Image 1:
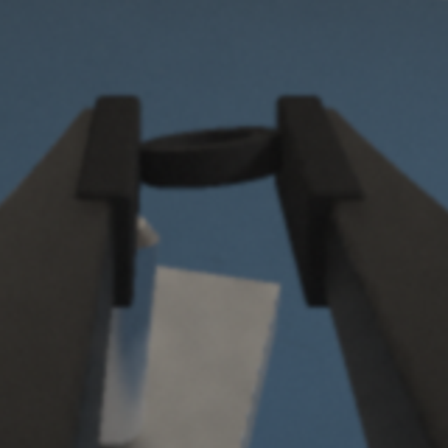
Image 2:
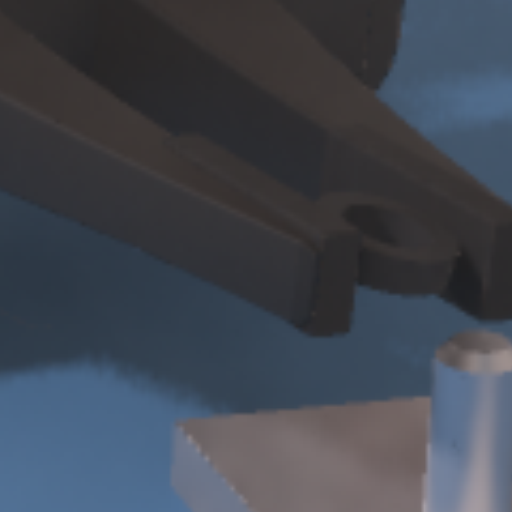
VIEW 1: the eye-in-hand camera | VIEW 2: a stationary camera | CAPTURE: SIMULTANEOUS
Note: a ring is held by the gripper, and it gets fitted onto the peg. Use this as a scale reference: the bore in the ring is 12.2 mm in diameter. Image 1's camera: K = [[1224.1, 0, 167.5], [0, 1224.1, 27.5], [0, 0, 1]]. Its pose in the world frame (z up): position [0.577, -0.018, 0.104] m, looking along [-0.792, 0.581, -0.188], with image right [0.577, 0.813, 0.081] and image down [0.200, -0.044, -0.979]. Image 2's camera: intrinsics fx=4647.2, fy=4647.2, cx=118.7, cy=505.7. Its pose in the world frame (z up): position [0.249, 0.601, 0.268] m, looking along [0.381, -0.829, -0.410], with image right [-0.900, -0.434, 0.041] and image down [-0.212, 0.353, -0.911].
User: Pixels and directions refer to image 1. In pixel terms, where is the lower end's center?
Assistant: [212, 175]

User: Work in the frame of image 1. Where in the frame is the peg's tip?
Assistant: [119, 221]

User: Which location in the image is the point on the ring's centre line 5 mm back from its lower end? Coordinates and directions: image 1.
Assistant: [208, 138]

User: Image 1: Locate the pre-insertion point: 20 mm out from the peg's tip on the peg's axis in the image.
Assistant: [130, 85]

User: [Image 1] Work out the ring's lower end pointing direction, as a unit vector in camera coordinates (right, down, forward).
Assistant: [0.11, 0.99, 0.04]

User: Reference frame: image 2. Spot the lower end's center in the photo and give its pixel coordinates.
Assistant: [375, 261]

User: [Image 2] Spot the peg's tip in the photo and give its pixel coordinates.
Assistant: [480, 341]

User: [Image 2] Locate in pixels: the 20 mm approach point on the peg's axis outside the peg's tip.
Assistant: [492, 196]

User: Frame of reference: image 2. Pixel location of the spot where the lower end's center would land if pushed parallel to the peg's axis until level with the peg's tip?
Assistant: [370, 335]

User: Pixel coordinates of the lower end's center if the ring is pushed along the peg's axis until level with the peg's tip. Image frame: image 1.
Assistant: [206, 246]

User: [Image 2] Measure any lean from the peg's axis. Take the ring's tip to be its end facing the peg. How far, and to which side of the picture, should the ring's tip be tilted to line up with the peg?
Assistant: 14° to the right

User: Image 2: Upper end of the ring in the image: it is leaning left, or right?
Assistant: right
